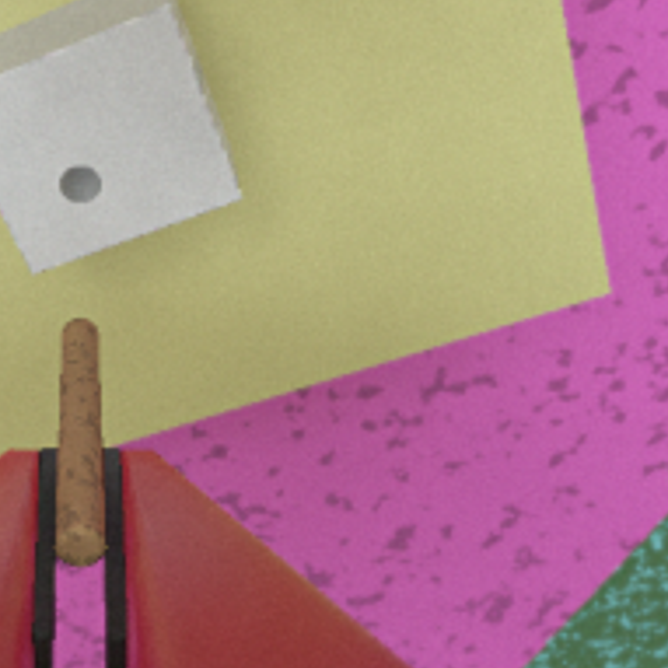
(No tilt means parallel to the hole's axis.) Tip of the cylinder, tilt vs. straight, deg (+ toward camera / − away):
-8°
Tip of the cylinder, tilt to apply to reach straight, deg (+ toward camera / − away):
8°
